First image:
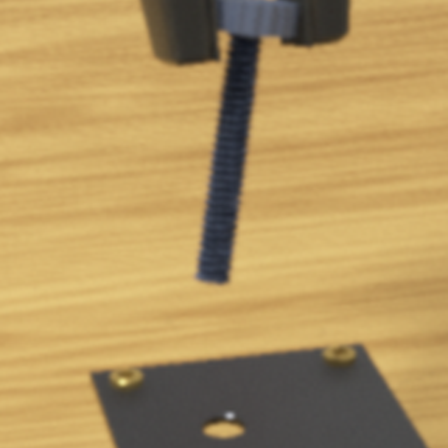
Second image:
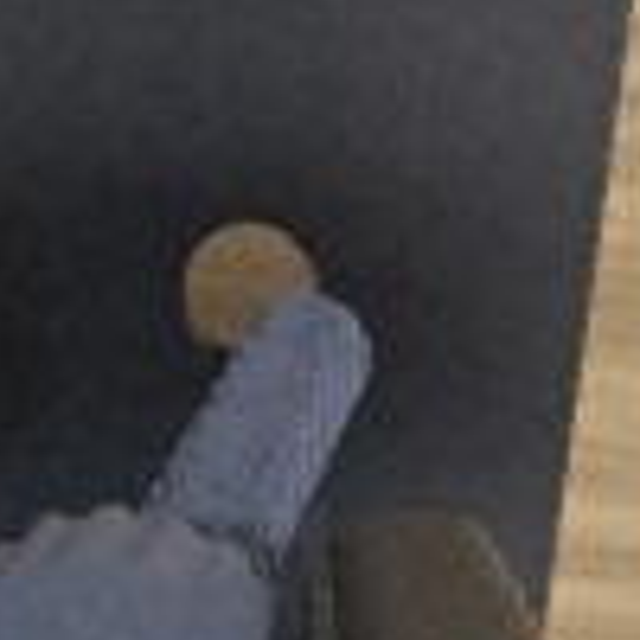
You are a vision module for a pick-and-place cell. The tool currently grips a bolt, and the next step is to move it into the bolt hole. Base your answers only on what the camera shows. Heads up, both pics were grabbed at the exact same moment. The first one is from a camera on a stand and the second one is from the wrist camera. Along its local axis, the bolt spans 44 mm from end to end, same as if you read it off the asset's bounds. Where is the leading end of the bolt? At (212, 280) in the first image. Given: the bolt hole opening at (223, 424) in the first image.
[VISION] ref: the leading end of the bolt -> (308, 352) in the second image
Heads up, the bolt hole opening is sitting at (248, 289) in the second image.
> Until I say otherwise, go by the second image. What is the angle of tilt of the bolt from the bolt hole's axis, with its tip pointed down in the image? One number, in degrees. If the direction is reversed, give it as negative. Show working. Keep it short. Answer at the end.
Tip at (308, 352)
30 mm back along its center line: (178, 597)
If it were straight, that would be at (339, 480)
The difference has a component of 122.6 px down in the image
At about 25.38 px/mm, that's 122.6 / 25.38 = 4.8 mm
Its back end leans asin(4.8 / 30) = 9° that way, so its tip points up in the image
Answer: -9
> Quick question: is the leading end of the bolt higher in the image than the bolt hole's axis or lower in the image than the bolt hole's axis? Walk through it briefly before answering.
Tip at (308, 352), bolt hole at (248, 289)
Gap along the axis ≈ 26.6 mm
Pushed straight in, it lands at (288, 269)
Its miss has a component of 21.0 px up in the image
Scale that way ≈ 18.59 px/mm
Offset = 21.0 / 18.59 = 1.1 mm
Answer: Higher
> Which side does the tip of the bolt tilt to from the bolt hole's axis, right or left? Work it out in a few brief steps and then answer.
Tip at (308, 352)
30 mm back along its center line: (178, 597)
If it were straight, that would be at (339, 480)
The difference has a component of 160.9 px left
At about 25.57 px/mm, that's 160.9 / 25.57 = 6.3 mm
Its back end leans asin(6.3 / 30) = 12° that way, so its tip points right
Answer: Right
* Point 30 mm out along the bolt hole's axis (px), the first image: (222, 256)
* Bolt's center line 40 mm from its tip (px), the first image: (247, 23)
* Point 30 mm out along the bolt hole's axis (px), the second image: (265, 388)
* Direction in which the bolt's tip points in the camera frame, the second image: [0.22, -0.20, 0.96]
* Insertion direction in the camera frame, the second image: [0.01, -0.04, 1.00]
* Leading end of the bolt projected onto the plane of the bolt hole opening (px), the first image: (213, 430)
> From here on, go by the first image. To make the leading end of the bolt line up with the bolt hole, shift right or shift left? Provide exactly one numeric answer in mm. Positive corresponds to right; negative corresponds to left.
1.6
